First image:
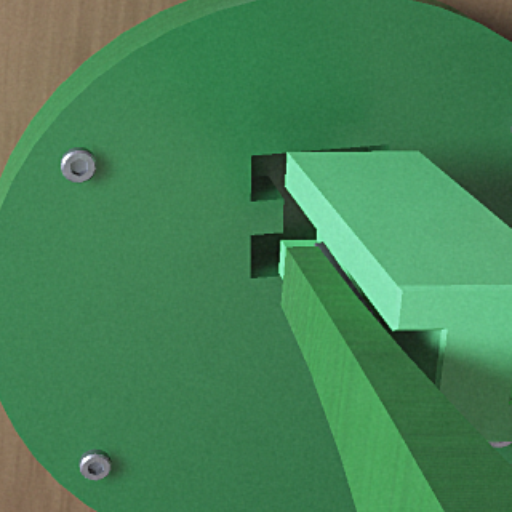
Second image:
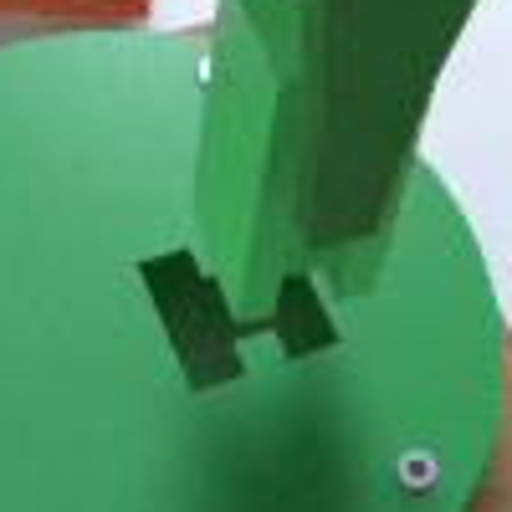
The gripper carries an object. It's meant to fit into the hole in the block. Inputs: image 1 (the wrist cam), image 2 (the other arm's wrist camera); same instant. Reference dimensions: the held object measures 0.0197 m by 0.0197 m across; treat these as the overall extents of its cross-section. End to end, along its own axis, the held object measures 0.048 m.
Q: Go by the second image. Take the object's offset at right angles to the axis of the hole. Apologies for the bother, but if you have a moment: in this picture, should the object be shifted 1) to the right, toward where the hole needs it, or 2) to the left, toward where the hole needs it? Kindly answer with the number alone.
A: 2

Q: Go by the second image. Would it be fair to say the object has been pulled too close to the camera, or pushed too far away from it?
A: pushed

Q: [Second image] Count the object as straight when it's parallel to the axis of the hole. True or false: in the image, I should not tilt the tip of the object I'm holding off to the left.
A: True

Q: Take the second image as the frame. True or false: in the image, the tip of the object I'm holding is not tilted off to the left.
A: False

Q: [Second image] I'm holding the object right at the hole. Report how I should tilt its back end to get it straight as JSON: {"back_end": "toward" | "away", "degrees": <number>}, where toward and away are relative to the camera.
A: {"back_end": "toward", "degrees": 3}

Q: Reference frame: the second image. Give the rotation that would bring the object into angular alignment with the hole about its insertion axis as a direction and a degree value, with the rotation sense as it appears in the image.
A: anticlockwise 4 deg
